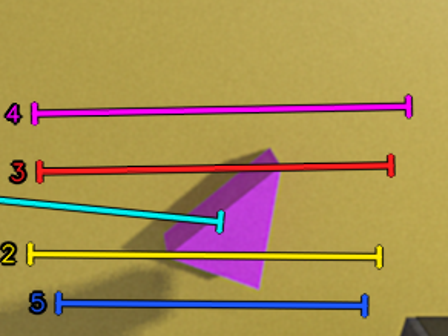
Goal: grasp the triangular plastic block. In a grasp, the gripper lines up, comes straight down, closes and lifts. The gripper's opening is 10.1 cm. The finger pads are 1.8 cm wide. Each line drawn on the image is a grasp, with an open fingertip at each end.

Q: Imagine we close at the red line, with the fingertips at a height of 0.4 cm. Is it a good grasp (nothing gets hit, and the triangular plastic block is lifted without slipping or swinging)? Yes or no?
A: Yes
